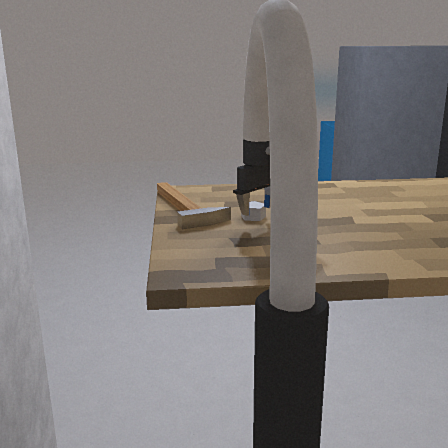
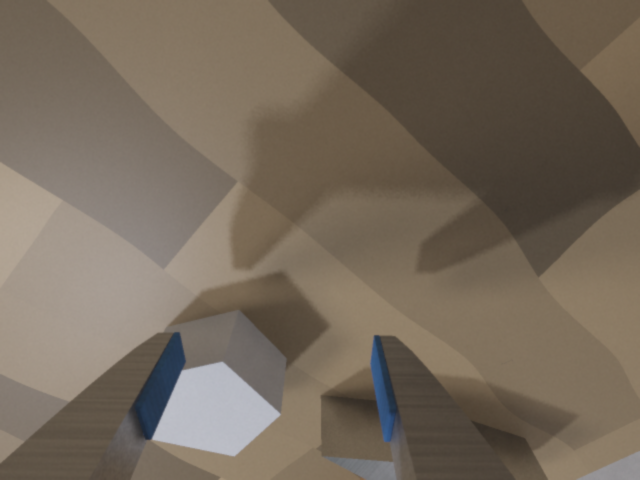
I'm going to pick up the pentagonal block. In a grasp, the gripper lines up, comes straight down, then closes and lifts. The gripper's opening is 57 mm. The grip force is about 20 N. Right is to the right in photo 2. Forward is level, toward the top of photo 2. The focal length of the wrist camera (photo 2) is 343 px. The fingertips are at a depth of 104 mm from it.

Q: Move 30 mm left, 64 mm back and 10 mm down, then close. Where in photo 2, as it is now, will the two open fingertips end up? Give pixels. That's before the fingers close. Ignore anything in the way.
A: [147, 446] and [286, 447]

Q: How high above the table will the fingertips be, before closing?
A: 15 mm

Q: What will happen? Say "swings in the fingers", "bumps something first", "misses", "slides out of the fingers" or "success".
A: misses

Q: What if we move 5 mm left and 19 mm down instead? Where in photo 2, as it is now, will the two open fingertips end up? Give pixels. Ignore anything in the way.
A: [188, 306] and [350, 309]
